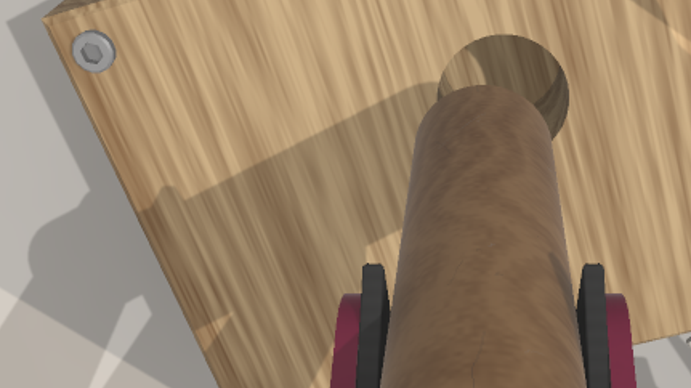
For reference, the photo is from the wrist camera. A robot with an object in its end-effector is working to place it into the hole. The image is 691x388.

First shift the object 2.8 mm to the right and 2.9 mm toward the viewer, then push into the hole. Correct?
Yes. It's already straight, so go ahead.

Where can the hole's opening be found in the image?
[503, 100]

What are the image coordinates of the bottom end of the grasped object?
[483, 151]

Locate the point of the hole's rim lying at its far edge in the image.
[504, 161]

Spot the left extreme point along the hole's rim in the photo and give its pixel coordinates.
[437, 101]

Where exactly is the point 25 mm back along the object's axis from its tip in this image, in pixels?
[483, 238]

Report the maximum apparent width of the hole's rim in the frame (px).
132

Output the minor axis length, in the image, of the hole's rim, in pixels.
127

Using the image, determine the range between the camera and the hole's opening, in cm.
15.4 cm

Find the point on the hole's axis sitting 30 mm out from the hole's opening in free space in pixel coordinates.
[507, 190]

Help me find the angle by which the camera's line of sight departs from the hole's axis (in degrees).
19.3

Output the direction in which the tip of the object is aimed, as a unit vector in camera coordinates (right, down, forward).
[0.00, -0.51, 0.86]

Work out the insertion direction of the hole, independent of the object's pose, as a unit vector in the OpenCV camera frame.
[0.00, -0.51, 0.86]

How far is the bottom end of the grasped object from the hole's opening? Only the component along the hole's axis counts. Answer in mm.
11.2 mm

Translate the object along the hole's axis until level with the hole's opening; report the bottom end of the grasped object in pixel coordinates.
[483, 120]

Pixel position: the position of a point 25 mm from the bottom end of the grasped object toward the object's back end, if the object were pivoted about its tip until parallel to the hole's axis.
[483, 238]
